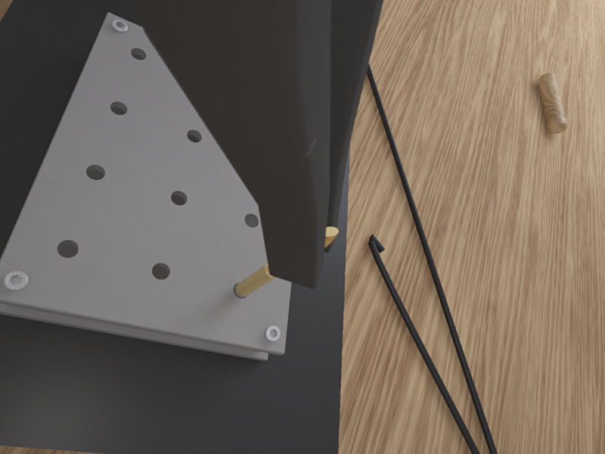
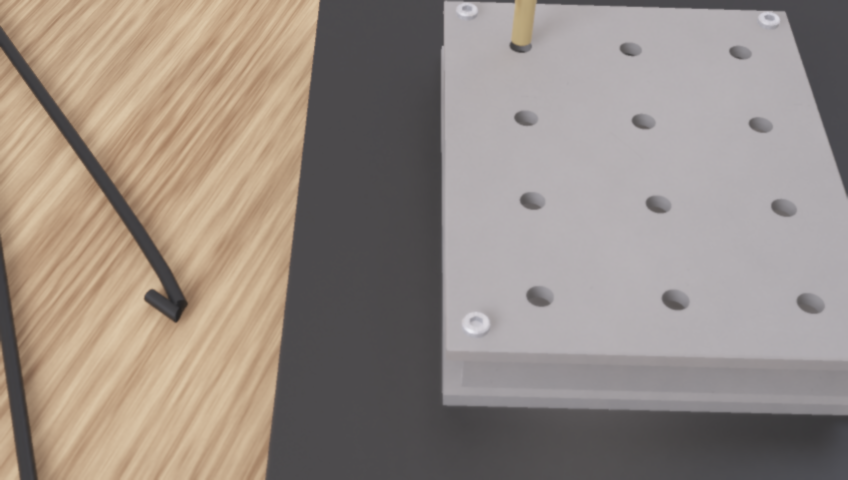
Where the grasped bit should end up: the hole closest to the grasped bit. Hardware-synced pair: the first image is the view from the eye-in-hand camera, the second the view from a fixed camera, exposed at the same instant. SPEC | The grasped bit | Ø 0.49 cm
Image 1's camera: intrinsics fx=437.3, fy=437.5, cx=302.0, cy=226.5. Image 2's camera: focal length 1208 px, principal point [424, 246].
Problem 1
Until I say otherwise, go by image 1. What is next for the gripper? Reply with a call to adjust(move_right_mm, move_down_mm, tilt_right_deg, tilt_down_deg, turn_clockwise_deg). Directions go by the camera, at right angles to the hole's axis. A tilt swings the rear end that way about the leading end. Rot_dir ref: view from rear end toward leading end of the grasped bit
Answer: adjust(0.0, -0.1, 1, -2, 0)
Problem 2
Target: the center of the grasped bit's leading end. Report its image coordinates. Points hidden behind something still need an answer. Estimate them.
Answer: [242, 289]
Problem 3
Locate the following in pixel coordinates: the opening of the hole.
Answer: [241, 290]
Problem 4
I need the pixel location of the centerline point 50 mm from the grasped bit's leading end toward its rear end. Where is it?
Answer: [315, 241]
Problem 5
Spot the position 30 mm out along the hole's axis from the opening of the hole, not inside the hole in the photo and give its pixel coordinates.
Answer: [279, 262]
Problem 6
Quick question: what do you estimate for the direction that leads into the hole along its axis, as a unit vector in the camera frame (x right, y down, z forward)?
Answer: [-0.47, 0.37, 0.80]
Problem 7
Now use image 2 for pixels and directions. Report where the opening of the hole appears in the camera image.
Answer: [520, 45]
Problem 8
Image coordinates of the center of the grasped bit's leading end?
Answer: [521, 41]
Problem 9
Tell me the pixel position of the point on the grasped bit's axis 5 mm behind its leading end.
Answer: [523, 23]
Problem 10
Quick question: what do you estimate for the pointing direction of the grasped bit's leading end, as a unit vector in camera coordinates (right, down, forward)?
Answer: [-0.04, 0.71, 0.70]
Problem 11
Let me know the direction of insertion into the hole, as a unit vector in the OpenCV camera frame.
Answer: [-0.03, 0.69, 0.73]
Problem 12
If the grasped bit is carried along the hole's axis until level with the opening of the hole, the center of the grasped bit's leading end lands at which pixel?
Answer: [520, 45]
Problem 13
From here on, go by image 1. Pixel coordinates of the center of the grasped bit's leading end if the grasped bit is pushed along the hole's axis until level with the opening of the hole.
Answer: [240, 290]
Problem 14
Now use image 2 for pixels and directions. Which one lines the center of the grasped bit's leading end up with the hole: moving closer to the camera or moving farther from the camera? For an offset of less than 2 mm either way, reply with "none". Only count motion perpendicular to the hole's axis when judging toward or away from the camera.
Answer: none
